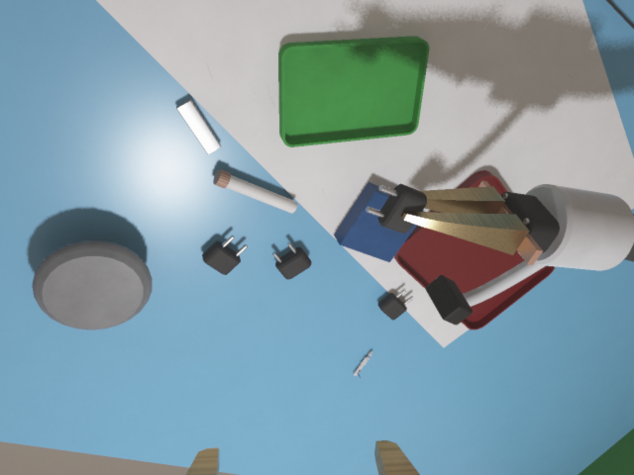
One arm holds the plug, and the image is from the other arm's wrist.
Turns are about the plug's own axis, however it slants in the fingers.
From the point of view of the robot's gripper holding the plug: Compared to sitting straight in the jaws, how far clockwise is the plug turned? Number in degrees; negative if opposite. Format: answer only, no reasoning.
7
